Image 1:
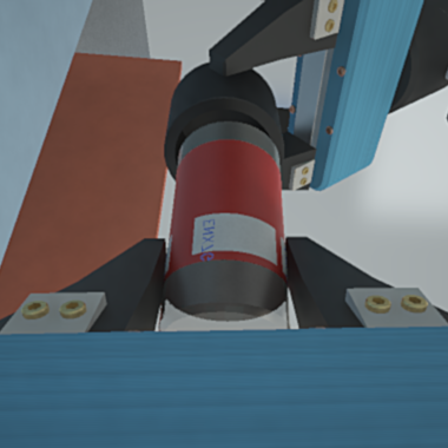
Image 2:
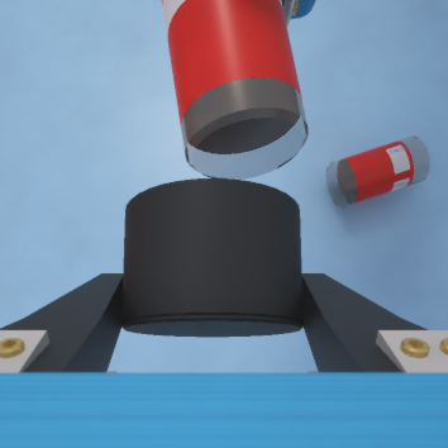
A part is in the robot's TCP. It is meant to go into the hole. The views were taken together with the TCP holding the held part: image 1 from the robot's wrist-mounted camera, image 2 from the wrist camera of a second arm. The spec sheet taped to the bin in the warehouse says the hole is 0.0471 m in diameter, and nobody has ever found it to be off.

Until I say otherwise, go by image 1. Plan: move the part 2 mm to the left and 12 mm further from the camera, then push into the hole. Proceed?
No. Swing the part's back end 2° to the right and 9° nearer to the camera, pivoting on its leading end. Then make that move, and slide it straight in.
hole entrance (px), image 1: (224, 157)
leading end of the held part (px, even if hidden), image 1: (229, 161)
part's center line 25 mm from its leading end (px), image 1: (227, 206)
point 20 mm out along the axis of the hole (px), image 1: (224, 182)
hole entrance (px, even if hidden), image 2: (212, 215)
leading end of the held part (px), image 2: (247, 152)
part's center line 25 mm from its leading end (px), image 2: (235, 88)
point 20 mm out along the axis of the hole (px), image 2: (212, 159)
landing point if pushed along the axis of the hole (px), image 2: (248, 213)
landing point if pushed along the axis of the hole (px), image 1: (228, 134)
